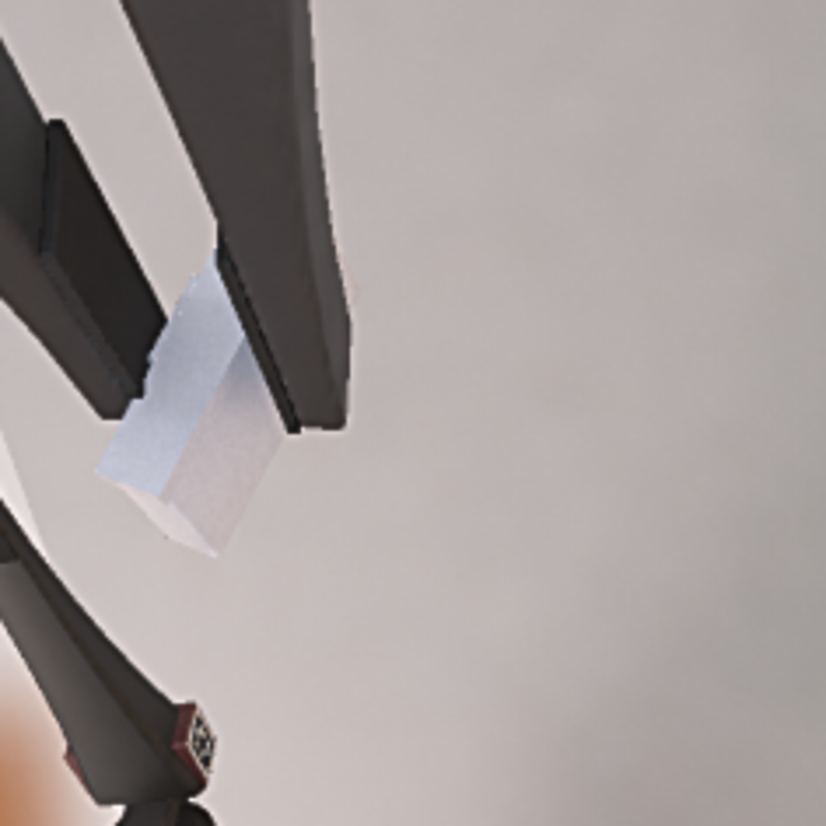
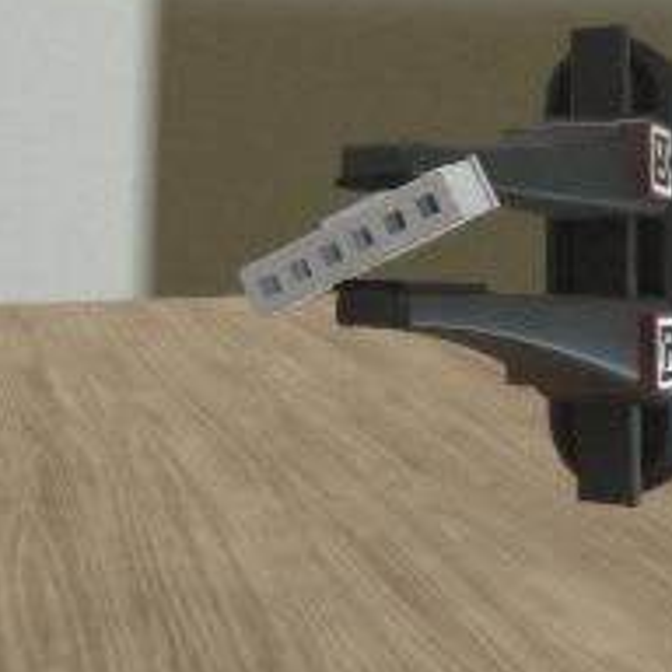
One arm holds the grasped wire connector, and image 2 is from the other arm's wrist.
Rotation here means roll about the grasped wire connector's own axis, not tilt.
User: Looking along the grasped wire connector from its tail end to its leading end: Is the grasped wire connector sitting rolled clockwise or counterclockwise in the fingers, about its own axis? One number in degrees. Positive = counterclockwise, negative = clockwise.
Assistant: -24

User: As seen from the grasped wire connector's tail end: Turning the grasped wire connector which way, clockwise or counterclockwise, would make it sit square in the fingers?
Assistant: Counterclockwise

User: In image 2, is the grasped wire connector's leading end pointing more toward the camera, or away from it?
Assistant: Toward

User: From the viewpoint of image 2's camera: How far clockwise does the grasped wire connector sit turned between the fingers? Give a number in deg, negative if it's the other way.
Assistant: -24

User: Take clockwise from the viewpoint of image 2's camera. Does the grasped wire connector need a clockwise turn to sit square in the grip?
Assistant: Yes
